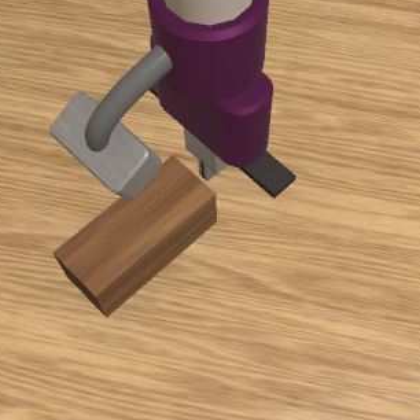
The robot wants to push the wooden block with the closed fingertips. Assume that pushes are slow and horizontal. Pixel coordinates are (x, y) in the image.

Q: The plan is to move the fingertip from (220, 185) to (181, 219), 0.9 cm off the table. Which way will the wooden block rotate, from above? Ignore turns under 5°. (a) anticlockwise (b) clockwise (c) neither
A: c
